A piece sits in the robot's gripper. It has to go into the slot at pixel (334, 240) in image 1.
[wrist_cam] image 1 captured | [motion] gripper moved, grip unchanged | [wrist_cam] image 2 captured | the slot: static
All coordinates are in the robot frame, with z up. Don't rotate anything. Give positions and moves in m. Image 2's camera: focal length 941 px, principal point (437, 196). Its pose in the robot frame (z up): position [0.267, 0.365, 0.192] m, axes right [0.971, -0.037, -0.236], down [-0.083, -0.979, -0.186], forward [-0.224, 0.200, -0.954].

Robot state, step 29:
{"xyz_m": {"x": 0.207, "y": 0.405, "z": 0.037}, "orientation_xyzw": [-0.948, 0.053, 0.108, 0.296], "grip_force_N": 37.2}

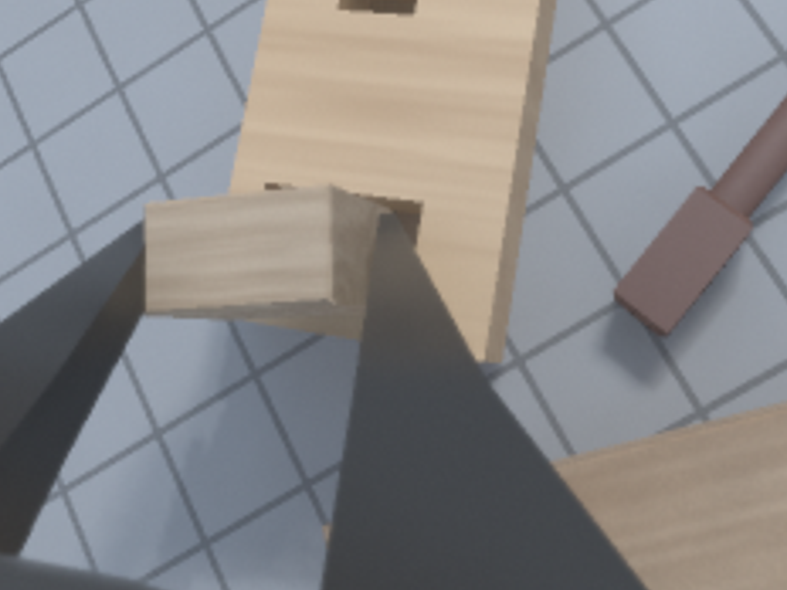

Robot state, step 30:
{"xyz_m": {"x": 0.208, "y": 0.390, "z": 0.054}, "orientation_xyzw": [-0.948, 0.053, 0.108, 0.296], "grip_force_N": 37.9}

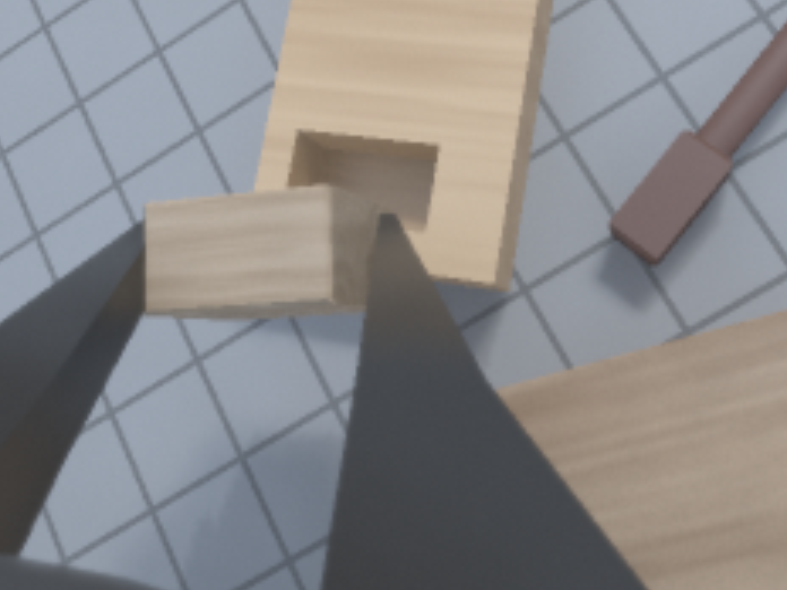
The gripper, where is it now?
{"x": 0.208, "y": 0.390, "z": 0.054}
